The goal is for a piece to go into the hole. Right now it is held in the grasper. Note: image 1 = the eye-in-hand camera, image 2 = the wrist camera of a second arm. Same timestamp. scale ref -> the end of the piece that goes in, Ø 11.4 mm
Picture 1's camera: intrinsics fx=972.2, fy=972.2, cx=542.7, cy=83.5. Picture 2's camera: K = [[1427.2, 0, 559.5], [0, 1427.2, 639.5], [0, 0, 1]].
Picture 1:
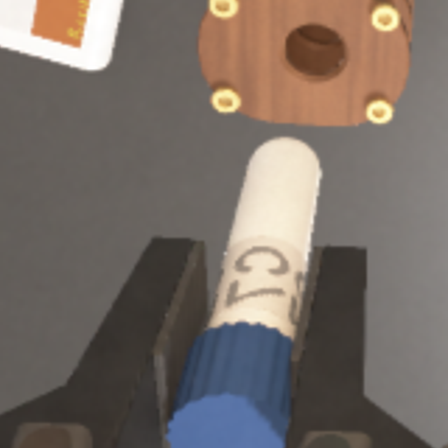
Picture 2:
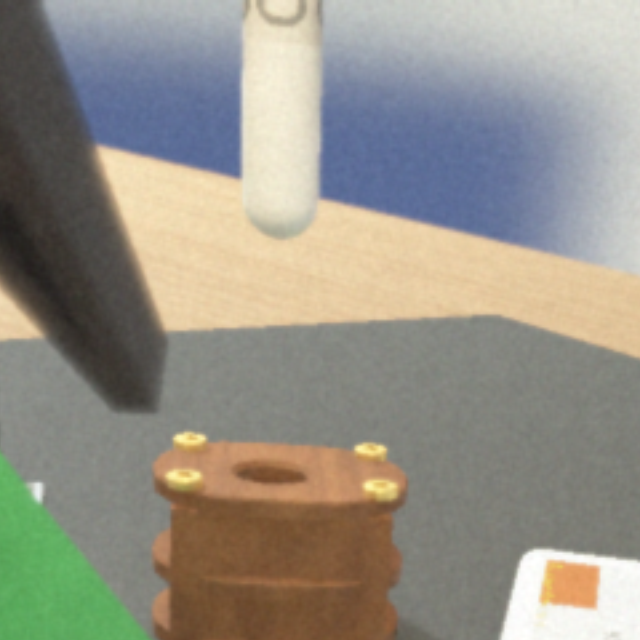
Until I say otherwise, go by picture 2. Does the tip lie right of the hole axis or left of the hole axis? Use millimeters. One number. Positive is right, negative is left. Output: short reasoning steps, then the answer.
Tip at (280, 238), hole at (272, 471)
Gap along the axis ≈ 38.2 mm
Pushed straight in, it lands at (271, 474)
Its miss has a component of 1.2 px left
Scale that way ≈ 6.14 px/mm
Offset = 1.2 / 6.14 = 0.2 mm
So: -0.2
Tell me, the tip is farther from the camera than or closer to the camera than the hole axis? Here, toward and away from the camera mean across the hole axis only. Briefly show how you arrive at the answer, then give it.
Picture 2: tip at (280, 238), hole at (272, 471)
Picture 1: tip at (288, 152), hole at (313, 52)
Let g be the gap along the axis, d the offset away from picture 2's camera, and s the offset to the right in picture 2
s ≈ -0.2 mm
In picture 2 it looks 36.1 mm out along the axis: 0.96 g + 0.29 d = 36.1
In picture 1 it looks 17.2 mm out along the axis: 0.49 g + 0.86 d + 0.15 s = 17.2
Solving: g = 38.1 mm, d = -1.7 mm
So: closer
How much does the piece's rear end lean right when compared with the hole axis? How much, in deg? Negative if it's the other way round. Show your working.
Tip at (280, 238)
30 mm back along its center line: (283, 30)
If it were straight, that would be at (287, 30)
The difference has a component of 4.6 px left
At about 6.94 px/mm, that's 4.6 / 6.94 = 0.7 mm
Its rear end leans asin(0.7 / 30) = 1° that way, so its tip points right
So: -1
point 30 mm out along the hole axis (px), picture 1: (293, 133)
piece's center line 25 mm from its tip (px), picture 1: (268, 252)
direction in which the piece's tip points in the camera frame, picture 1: [-0.10, -0.52, 0.85]
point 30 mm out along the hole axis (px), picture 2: (279, 290)
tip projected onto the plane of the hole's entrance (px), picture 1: (315, 45)
